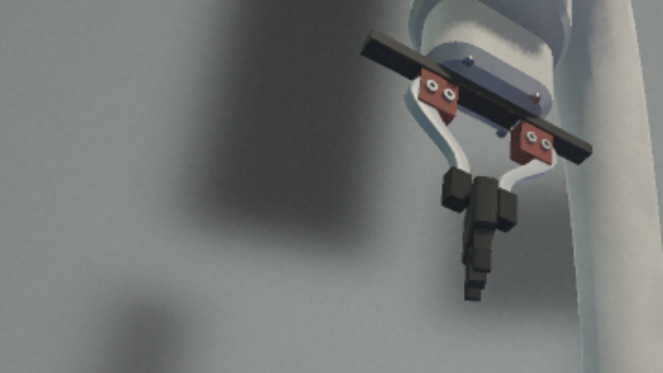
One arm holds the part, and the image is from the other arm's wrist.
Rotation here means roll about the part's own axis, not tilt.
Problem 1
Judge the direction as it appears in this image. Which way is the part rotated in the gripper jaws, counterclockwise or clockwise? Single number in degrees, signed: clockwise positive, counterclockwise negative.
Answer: -24
